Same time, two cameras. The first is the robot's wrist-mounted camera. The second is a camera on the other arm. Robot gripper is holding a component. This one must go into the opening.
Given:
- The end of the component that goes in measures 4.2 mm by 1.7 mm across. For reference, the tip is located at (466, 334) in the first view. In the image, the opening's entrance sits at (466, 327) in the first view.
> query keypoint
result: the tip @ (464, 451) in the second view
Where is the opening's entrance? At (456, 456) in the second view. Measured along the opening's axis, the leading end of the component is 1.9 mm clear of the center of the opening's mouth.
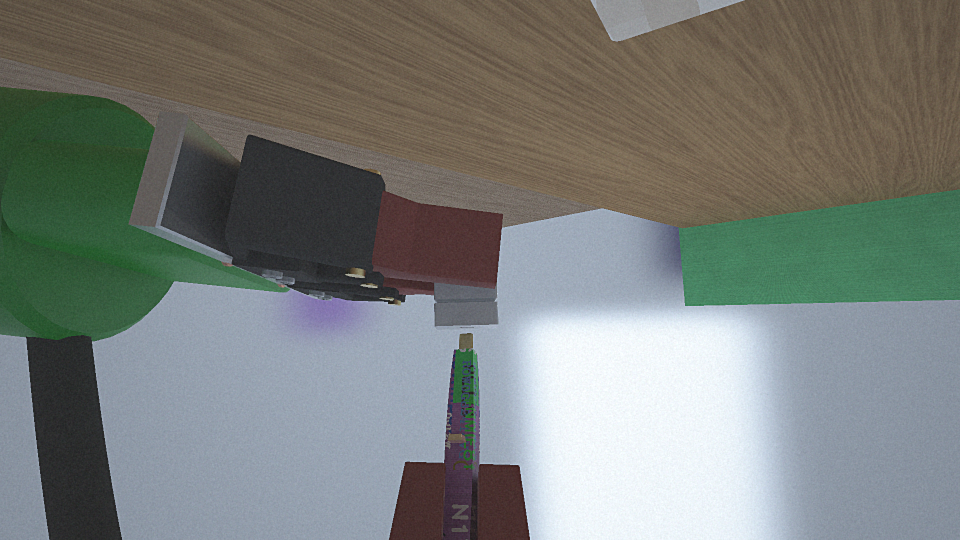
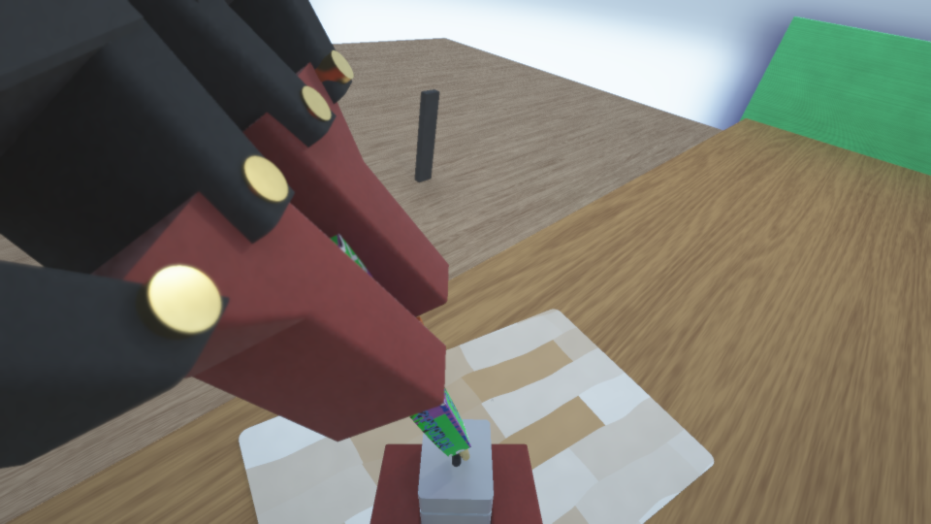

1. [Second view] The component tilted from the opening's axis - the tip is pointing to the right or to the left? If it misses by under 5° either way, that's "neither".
Right
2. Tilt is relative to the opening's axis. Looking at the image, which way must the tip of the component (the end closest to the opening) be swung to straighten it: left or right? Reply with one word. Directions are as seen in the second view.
left
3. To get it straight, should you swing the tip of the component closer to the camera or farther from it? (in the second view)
closer
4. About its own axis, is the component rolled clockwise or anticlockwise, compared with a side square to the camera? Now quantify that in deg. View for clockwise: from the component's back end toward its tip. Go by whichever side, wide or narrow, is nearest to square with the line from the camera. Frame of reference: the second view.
Clockwise, 17.0°
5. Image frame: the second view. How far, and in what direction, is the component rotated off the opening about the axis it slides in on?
16.7 degrees counterclockwise
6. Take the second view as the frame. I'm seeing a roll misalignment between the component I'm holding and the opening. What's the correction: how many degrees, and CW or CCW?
16.7° CW
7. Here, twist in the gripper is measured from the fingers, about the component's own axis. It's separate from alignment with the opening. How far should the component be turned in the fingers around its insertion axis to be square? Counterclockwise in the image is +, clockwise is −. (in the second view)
-16.7°
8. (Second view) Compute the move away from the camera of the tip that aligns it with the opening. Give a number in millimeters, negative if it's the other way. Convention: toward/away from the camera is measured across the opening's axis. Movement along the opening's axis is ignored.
0.0
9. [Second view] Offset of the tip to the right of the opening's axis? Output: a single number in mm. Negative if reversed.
1.8
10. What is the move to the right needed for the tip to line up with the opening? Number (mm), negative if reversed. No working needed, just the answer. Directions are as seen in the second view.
-1.8
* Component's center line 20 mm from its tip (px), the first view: (464, 403)
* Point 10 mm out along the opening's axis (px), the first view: (467, 362)
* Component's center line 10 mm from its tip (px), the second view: (448, 429)
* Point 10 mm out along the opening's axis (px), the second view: (456, 430)
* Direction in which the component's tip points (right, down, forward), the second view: [0.33, 0.72, 0.61]
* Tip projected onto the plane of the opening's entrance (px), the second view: (464, 456)
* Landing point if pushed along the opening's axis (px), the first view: (466, 327)
